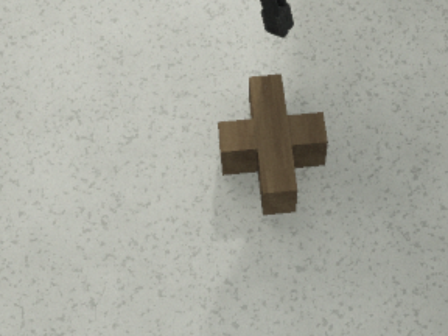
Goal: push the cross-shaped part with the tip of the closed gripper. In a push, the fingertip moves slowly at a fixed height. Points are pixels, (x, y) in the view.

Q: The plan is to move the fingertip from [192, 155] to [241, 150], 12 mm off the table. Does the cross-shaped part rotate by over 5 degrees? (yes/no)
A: no
